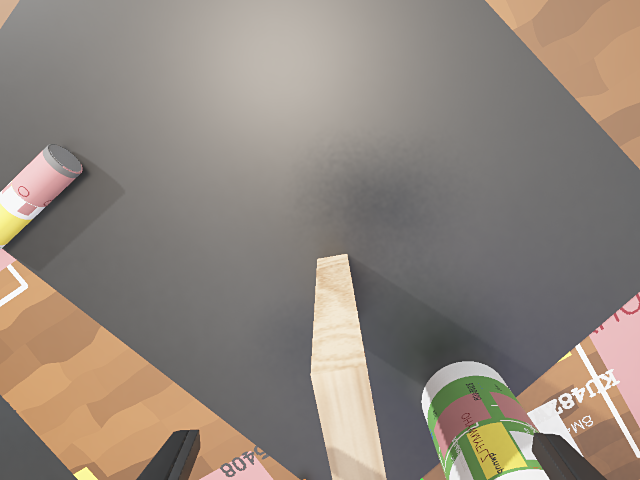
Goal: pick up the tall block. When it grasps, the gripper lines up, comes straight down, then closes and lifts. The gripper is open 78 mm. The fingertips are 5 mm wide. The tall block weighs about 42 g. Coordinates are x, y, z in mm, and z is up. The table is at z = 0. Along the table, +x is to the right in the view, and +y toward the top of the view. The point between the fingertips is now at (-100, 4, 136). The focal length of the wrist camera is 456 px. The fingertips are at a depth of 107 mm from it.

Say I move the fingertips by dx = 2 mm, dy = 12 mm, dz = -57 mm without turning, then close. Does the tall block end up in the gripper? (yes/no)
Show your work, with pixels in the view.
Open fingertips: (246, 298) and (469, 300)
Their height above the table: 79 mm
Way in: clear.
Between the pads: nothing. They close 3 mm to the side of it.
Answer: no
